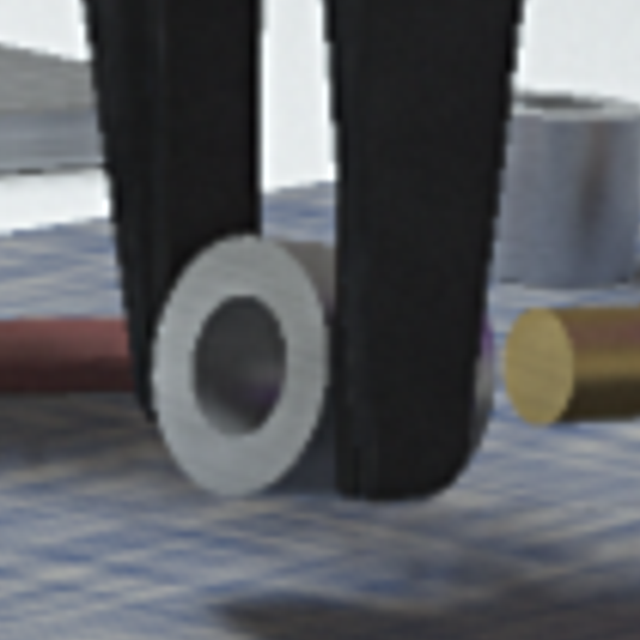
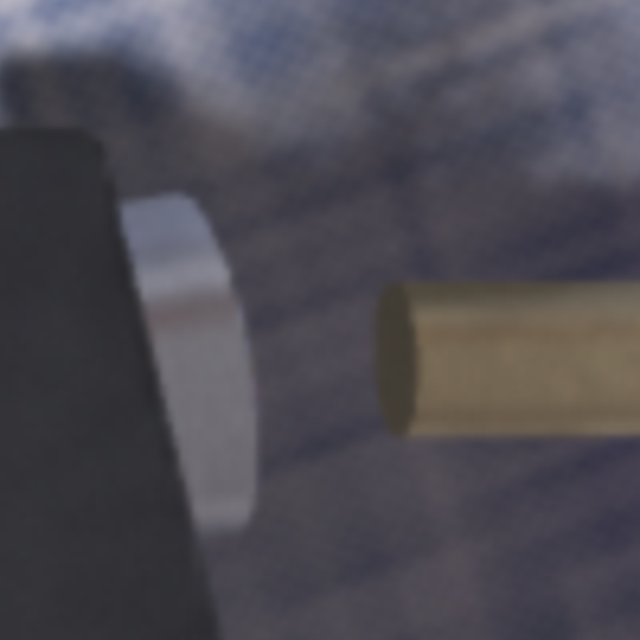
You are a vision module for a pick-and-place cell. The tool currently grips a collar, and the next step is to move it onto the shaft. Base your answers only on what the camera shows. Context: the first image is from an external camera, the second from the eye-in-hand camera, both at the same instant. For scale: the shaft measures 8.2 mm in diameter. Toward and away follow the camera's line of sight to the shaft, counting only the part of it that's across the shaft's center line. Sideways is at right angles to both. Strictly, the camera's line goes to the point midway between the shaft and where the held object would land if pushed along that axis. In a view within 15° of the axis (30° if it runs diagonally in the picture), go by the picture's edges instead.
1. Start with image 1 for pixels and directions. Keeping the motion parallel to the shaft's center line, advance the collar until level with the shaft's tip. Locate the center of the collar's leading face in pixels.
(538, 373)

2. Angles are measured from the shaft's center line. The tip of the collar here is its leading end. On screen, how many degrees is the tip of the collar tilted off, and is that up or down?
5°, down

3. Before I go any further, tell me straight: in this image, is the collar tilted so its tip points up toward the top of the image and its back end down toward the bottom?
No

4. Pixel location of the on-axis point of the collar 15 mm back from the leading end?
(242, 366)

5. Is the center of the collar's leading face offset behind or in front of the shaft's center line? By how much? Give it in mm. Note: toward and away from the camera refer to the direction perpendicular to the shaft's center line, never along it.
in front, 0.1 mm

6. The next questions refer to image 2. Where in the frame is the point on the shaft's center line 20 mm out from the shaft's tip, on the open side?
(36, 361)

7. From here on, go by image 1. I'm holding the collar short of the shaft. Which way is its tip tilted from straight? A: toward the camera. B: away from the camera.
B

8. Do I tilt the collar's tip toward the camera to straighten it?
Yes.

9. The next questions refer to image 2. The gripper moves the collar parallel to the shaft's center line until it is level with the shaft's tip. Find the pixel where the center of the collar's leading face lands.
(392, 357)

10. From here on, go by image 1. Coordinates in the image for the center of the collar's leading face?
(411, 379)

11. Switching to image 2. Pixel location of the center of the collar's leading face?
(207, 358)

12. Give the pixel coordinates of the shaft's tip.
(395, 358)

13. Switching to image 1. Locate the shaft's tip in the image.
(537, 367)

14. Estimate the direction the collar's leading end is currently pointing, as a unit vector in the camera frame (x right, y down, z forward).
[0.84, 0.03, 0.55]

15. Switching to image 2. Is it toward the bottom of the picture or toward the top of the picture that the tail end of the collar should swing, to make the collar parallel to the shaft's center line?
up

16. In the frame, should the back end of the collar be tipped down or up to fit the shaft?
up
